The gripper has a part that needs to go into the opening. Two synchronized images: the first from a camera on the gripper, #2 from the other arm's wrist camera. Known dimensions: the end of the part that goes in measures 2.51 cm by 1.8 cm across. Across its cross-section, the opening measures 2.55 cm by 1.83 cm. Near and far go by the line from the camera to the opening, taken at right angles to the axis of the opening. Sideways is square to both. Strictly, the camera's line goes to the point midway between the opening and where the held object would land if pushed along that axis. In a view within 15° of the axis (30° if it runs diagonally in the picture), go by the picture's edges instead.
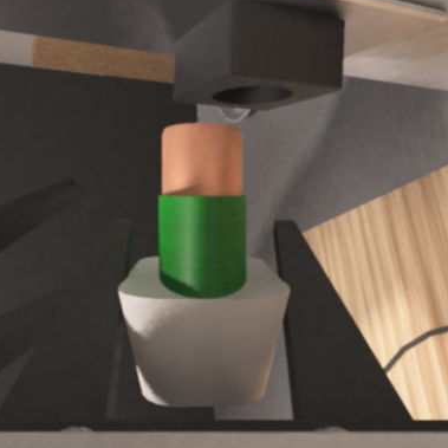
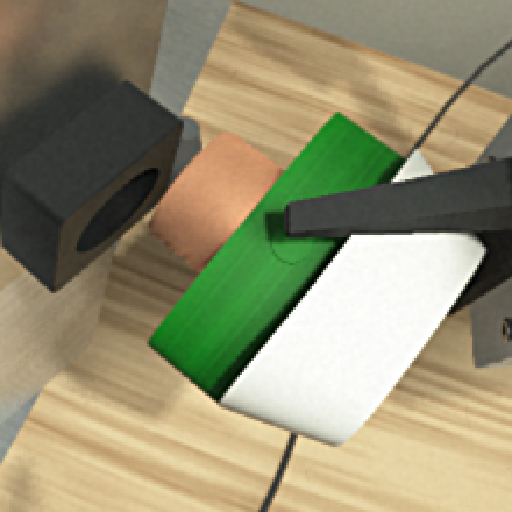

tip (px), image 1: [202, 130]
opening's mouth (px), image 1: [250, 96]
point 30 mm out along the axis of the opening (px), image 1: [246, 215]
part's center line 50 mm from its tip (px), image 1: [202, 350]
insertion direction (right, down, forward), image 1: [0.03, -1.00, 0.00]
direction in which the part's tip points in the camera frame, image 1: [0.00, -1.00, 0.00]
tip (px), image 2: [189, 180]
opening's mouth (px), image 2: [119, 210]
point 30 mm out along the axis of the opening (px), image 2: [230, 300]
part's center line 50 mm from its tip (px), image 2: [396, 339]
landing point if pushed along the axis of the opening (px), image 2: [148, 149]
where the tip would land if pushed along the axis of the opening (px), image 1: [203, 84]
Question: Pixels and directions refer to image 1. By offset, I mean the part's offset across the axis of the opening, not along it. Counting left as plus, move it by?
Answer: -11.3 mm
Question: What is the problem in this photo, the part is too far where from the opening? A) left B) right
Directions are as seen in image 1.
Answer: A
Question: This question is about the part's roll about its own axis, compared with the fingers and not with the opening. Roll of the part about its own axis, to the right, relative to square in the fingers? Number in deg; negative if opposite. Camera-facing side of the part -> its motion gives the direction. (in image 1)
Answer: 1.3
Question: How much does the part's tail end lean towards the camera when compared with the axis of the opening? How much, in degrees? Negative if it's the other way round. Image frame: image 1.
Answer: 0.2
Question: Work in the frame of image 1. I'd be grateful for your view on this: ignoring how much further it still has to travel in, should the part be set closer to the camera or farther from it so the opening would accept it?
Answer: farther
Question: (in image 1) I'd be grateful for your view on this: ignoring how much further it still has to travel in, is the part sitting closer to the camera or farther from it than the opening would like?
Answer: closer
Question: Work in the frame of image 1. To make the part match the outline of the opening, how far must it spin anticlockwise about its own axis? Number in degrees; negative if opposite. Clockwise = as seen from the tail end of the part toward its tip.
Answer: -21.4
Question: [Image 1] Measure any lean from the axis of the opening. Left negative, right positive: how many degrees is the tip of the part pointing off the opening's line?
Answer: -2.0°
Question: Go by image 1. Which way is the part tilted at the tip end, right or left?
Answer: Left
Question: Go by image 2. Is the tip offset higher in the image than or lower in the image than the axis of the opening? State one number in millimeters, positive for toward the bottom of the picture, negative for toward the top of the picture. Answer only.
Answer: -13.3
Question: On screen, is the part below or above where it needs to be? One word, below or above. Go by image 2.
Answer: above
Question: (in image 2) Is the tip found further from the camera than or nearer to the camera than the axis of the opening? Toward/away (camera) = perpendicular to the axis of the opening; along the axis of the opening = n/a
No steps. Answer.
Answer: nearer
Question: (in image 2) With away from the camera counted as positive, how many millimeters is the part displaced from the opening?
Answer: -9.8 mm
